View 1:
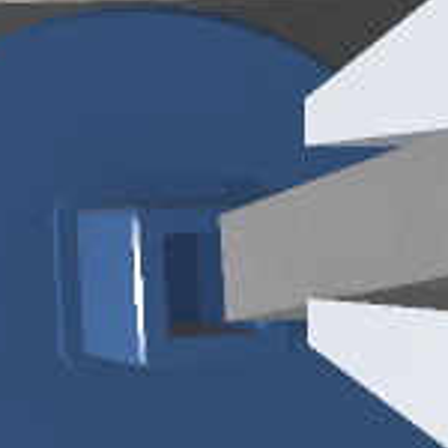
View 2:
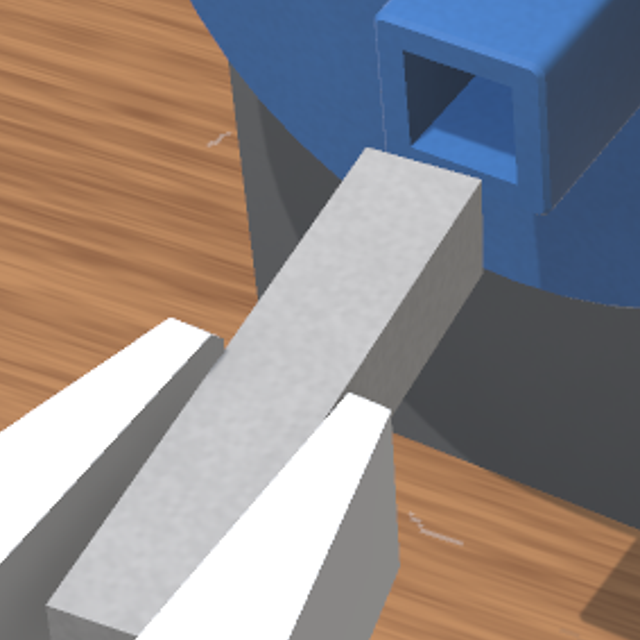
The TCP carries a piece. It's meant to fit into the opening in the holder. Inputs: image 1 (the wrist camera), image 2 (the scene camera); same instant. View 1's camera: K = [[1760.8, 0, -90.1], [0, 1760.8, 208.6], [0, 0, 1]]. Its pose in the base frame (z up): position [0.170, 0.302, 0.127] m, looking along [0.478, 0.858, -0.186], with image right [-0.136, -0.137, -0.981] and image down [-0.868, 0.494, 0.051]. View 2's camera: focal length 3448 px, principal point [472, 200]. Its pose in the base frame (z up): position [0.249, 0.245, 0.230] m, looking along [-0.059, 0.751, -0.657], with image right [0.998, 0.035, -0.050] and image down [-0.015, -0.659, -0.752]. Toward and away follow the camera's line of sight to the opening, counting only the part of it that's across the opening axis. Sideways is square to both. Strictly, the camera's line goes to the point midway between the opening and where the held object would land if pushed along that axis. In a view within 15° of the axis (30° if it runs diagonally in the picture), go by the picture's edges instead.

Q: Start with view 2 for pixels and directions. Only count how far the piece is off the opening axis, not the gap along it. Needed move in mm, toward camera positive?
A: 1.3 mm
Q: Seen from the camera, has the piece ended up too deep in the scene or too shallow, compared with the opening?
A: Too deep
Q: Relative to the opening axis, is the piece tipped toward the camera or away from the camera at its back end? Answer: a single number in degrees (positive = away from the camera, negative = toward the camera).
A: -4
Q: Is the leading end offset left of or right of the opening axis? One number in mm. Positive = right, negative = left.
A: 2.5
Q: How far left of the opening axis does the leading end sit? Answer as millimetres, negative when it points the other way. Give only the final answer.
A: -2.5
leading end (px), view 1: [273, 267]
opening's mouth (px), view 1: [214, 283]
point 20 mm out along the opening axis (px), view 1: [309, 291]
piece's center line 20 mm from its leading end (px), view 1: [379, 238]
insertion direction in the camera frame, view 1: [-0.19, 0.01, 0.98]
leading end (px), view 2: [425, 210]
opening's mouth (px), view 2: [460, 117]
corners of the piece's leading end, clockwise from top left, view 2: [366, 147], [481, 179], [483, 272], [370, 239]
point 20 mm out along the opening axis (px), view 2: [306, 287]
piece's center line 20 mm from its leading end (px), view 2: [299, 398]
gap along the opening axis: 7.3 mm
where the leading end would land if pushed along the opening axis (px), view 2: [478, 149]
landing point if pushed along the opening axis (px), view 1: [240, 265]
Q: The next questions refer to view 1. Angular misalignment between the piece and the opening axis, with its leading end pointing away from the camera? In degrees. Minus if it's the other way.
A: 1
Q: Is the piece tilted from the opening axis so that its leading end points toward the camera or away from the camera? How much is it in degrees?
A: away, 1°
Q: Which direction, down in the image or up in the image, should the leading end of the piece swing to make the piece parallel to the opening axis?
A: up
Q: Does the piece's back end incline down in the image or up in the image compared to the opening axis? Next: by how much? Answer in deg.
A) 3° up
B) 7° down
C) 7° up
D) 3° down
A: C
